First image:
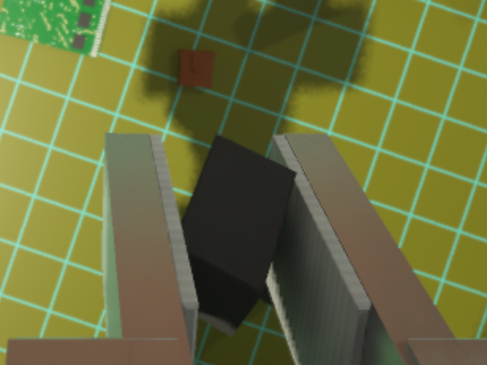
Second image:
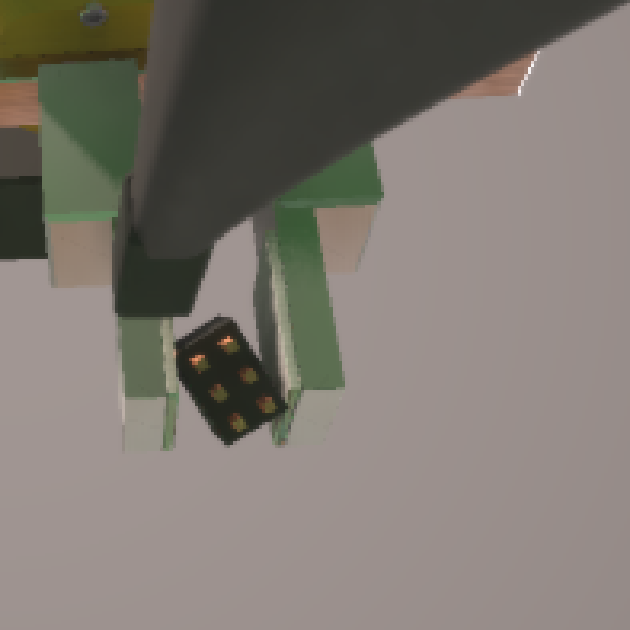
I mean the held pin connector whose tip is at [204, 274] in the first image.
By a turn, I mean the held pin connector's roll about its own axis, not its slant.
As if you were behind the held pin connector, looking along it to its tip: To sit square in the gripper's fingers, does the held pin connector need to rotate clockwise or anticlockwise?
anticlockwise
